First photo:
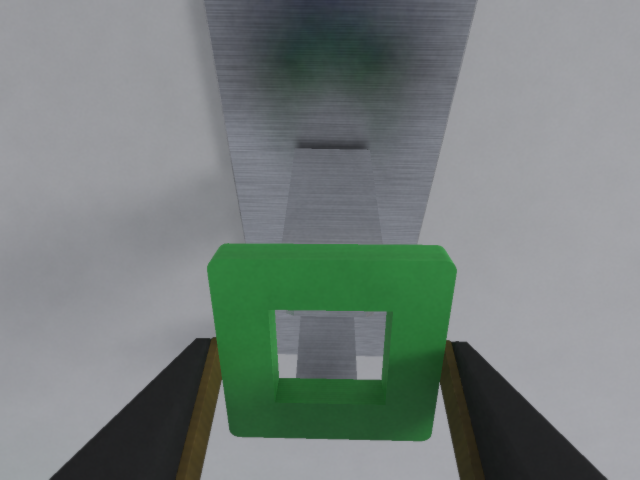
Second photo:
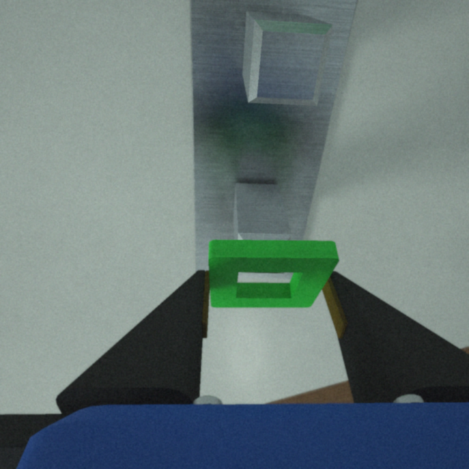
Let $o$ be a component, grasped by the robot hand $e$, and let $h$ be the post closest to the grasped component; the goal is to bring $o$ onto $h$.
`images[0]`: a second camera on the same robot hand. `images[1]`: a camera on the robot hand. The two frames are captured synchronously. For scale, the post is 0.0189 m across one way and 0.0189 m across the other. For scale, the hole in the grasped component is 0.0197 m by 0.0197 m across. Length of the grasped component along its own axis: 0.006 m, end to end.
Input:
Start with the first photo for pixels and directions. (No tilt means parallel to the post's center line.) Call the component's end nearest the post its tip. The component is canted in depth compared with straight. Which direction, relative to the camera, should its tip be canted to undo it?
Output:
Toward the camera

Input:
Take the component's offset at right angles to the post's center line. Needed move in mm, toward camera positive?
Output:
2.0 mm

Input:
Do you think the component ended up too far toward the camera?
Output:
No

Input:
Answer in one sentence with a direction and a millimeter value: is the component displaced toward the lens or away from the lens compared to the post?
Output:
It is displaced 2.0 mm away from the lens.
